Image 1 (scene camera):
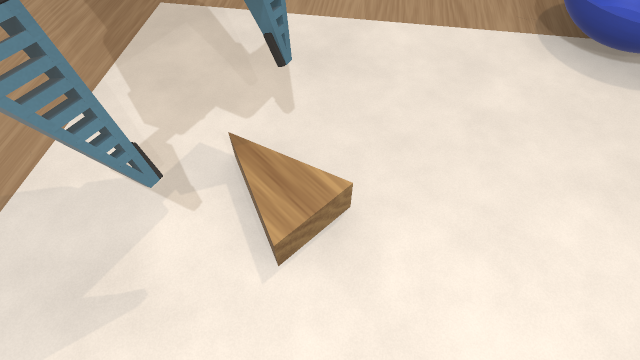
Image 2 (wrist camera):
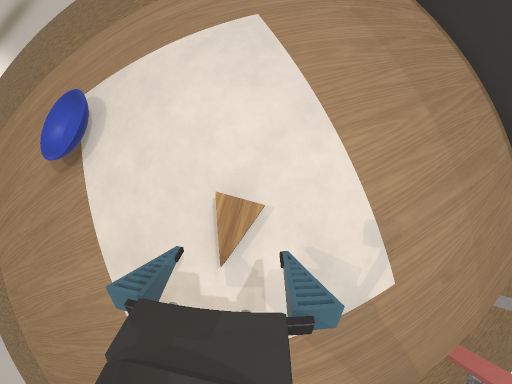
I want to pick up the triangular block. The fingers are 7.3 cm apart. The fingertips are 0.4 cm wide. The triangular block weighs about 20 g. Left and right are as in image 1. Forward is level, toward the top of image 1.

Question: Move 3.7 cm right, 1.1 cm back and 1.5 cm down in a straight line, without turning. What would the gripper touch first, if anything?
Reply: Nothing
